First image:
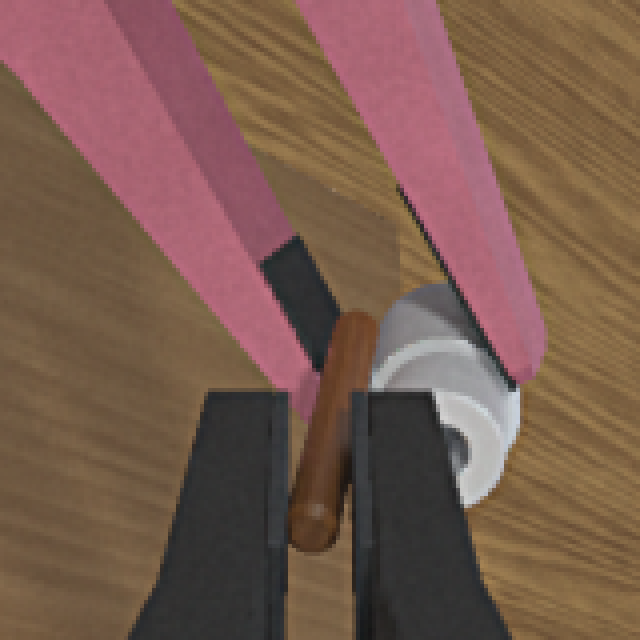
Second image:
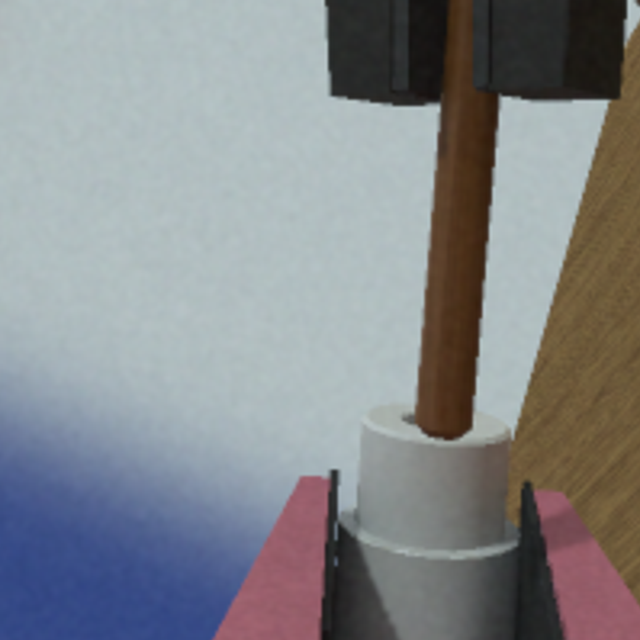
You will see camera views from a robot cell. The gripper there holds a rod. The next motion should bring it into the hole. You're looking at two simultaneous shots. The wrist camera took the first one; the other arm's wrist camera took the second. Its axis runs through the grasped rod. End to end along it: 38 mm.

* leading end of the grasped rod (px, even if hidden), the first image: (357,328)
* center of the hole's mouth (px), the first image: (439,453)
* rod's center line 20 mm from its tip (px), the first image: (335,424)
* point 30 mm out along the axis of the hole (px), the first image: (425,624)
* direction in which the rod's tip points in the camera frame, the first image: [0.12, -0.19, 0.98]
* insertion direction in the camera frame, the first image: [0.10, -0.19, 0.98]
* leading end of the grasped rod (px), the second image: (442,434)
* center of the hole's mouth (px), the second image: (436,420)
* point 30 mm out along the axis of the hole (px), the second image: (460,76)
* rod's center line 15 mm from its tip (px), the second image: (458,238)
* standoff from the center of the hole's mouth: 3.0 mm
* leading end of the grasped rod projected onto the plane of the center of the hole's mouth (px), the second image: (439,473)
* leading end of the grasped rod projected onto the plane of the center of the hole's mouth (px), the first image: (360,315)
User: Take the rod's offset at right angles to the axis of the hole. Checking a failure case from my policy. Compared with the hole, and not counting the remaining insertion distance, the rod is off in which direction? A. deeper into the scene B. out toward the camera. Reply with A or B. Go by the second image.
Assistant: B
